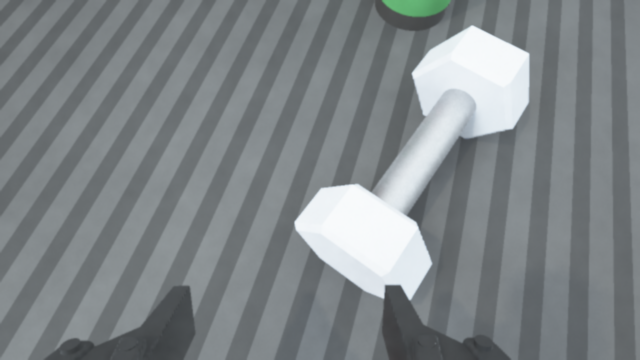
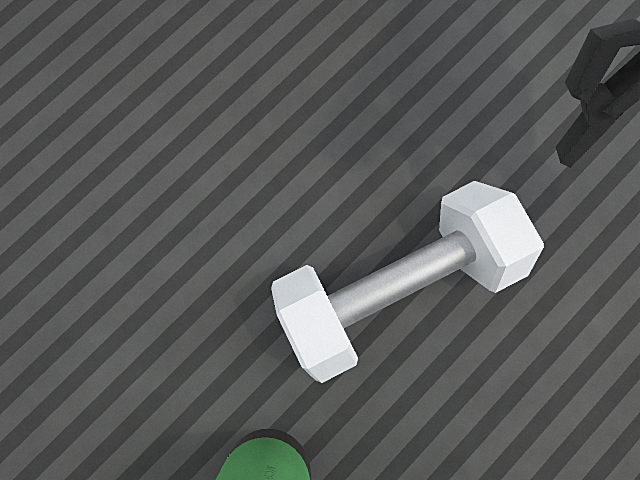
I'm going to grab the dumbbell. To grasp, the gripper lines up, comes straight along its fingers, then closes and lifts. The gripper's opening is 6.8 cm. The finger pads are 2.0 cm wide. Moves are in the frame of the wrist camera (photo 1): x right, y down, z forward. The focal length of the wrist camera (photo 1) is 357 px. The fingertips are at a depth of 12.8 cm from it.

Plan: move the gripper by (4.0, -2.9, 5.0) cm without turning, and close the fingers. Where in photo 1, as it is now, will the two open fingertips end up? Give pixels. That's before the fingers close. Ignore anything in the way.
(308, 214) and (444, 214)

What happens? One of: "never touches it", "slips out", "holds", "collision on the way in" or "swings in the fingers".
slips out

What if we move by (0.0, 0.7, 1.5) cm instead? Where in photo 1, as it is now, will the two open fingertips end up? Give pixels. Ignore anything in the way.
(206, 315) and (376, 313)

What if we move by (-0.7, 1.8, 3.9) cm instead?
(207, 318) and (352, 317)
